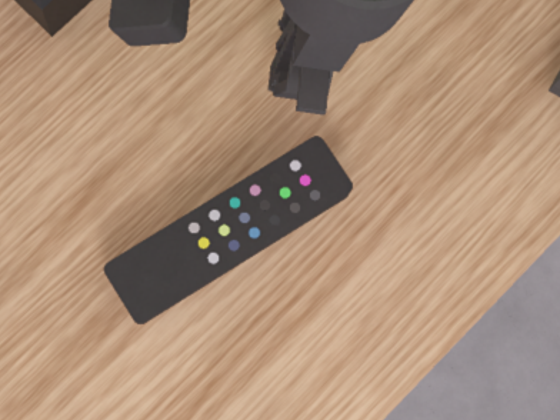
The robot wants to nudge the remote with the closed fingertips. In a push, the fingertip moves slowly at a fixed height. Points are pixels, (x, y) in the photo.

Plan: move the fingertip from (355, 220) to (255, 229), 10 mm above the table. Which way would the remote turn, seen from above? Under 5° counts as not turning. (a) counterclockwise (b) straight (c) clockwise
a
